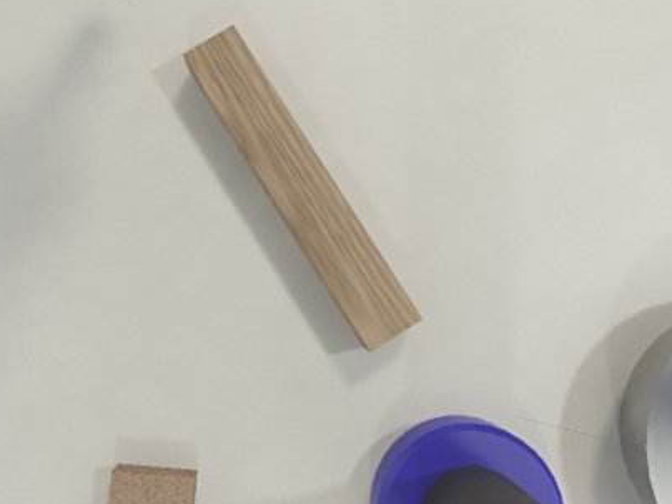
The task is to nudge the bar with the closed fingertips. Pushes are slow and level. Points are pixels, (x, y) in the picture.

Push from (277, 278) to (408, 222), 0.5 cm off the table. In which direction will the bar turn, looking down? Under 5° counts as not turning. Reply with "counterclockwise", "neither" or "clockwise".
counterclockwise
